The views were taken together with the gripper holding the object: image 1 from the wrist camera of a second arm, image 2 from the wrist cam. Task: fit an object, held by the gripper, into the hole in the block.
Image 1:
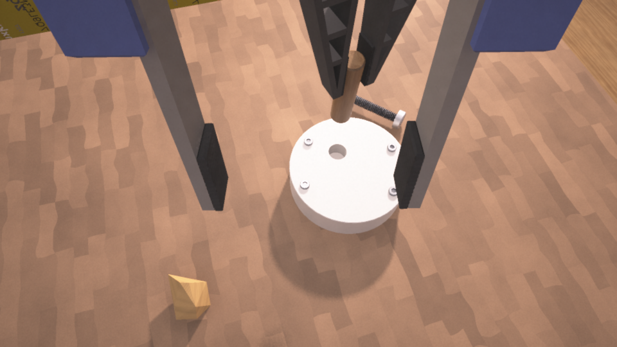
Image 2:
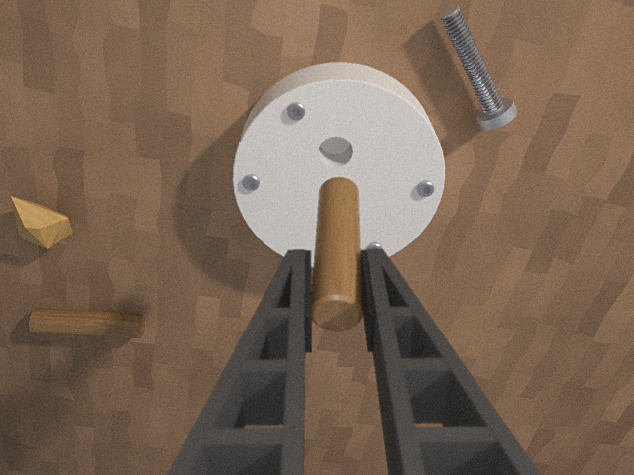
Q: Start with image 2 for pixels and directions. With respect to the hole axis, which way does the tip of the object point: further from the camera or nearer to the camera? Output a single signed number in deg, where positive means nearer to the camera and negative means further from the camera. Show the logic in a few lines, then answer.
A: If it were straight, the object would be seen about 28° from end-on
It's seen about 34° from end-on
Its tail end leans 34 - 28 = 6° further from the camera, so its tip points nearer to the camera
=> 6

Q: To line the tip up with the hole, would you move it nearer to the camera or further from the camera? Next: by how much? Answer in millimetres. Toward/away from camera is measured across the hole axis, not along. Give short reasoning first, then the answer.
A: Image 2: tip at (338, 192), hole at (335, 152)
Image 1: tip at (340, 115), hole at (337, 151)
Let g be the gap along the axis, d the offset away from image 2's camera, and s the offset to the right in image 2
s ≈ 0.2 mm
In image 2 it looks 13.0 mm out along the axis: 0.41 g + 0.91 d = 13.0
In image 1 it looks 23.2 mm out along the axis: 0.52 g - 0.62 d + 0.59 s = 23.2
Solving: g = 40.0 mm, d = -3.7 mm
=> 3.7 mm further
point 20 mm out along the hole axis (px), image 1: (340, 136)
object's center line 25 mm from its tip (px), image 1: (345, 92)
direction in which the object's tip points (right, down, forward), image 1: [-0.04, 0.36, 0.93]
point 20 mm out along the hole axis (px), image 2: (336, 175)
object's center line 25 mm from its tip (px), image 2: (337, 240)
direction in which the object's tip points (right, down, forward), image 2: [0.04, -0.62, 0.78]
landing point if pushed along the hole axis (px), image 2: (335, 143)
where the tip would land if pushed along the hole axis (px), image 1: (334, 147)
